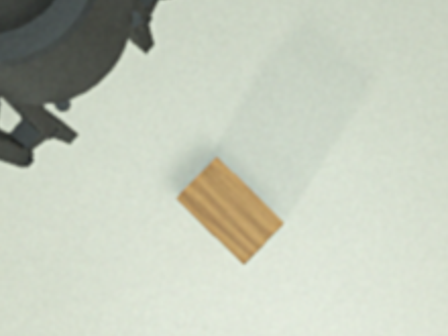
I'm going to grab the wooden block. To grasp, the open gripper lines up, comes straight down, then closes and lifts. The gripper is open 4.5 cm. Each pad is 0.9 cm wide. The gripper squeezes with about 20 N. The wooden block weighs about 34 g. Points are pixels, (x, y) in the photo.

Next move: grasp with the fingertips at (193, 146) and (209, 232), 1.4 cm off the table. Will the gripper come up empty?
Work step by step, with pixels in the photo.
Way in: a finger hits the wooden block at (217, 239).
Answer: Yes.
